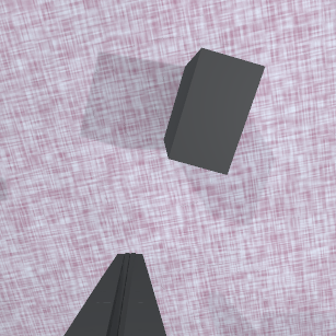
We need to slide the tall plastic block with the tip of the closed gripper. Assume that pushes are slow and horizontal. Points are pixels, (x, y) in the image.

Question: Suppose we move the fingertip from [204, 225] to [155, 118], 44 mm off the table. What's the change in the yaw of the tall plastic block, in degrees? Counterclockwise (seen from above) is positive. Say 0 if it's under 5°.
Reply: -39
